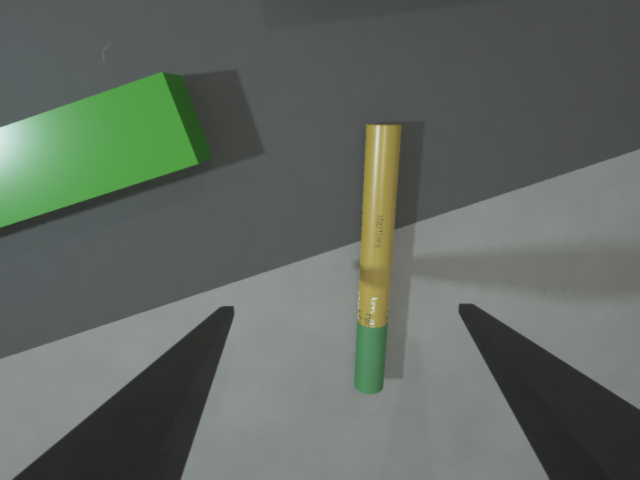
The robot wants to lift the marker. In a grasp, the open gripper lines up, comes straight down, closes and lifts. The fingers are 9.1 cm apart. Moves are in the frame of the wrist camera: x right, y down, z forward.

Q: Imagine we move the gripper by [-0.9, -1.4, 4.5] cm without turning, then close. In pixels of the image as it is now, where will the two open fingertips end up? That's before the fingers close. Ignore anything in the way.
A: [234, 268] and [413, 266]

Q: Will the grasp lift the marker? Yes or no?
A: Yes
